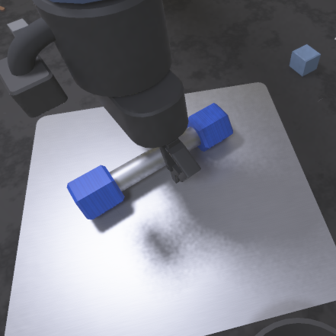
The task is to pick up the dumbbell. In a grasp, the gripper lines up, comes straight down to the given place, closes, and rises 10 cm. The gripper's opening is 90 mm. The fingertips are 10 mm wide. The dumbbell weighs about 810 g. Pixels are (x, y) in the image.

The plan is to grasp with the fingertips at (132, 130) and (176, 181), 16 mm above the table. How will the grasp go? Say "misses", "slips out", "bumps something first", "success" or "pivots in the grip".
success
